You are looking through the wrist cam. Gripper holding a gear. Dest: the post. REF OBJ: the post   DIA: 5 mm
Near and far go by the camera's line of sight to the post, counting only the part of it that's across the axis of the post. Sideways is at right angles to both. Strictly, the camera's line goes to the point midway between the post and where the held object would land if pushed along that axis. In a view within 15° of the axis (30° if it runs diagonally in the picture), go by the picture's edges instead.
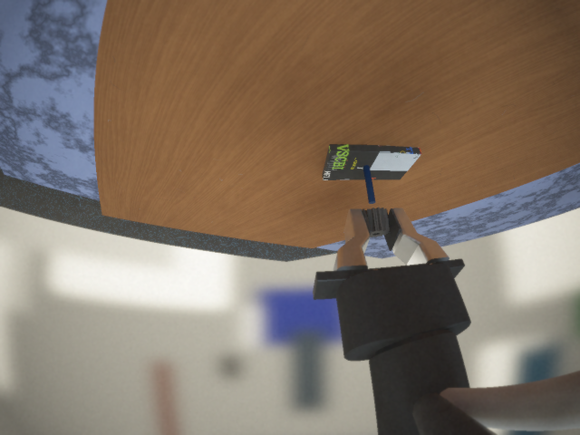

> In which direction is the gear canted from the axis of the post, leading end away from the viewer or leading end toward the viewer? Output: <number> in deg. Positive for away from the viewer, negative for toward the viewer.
0

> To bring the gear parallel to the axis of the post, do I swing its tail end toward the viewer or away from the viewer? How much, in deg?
0°

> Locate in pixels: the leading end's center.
(373, 212)

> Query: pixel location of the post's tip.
(372, 202)

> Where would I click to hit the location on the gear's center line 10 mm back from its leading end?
(375, 226)

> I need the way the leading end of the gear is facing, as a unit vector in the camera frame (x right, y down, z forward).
[-0.03, -0.95, 0.32]

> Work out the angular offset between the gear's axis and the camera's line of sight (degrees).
73

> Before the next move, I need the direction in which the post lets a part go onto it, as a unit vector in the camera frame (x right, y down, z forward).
[-0.02, -0.95, 0.32]

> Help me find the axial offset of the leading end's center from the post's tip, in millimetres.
7

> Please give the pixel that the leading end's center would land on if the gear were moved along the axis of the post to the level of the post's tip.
(372, 202)
